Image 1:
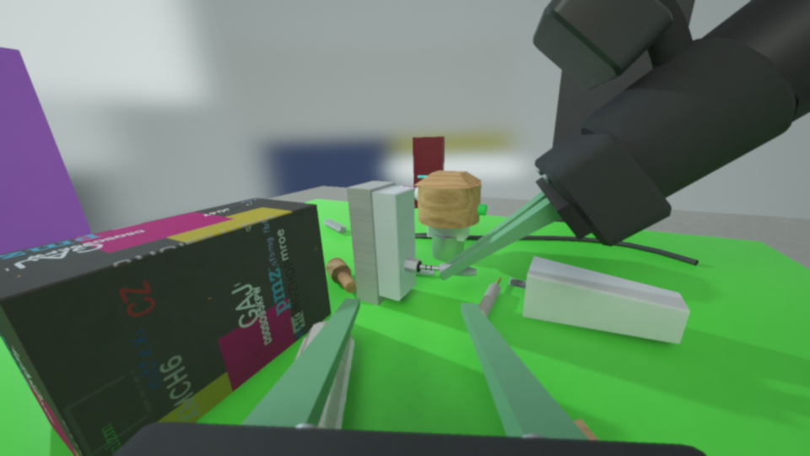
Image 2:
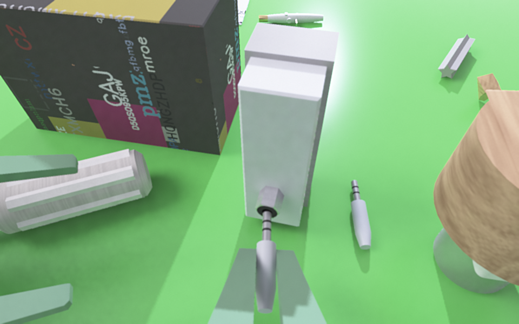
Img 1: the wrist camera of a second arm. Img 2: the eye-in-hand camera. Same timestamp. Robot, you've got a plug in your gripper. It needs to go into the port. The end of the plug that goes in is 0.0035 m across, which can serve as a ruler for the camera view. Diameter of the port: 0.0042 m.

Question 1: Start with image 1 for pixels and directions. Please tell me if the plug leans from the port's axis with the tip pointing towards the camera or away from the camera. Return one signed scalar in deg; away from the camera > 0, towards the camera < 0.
-9

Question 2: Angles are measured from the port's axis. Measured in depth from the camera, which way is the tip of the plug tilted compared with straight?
Toward the camera

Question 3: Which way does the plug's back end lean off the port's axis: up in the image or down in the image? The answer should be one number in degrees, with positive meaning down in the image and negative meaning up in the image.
-6

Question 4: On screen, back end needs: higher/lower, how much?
Lower, 6°
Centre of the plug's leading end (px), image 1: (419, 266)
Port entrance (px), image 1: (419, 266)
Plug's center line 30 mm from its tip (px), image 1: (464, 271)
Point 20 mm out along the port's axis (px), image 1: (446, 272)
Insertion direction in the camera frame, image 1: [-0.87, -0.13, 0.48]
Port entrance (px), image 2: (267, 211)
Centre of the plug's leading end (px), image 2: (267, 212)
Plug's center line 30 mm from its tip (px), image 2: (265, 287)
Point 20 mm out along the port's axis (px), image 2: (255, 258)
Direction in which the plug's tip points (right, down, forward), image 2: [0.03, -0.75, 0.67]
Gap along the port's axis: 0.4 mm
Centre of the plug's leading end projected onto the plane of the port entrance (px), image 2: (267, 212)
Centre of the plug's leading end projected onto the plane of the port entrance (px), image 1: (419, 266)
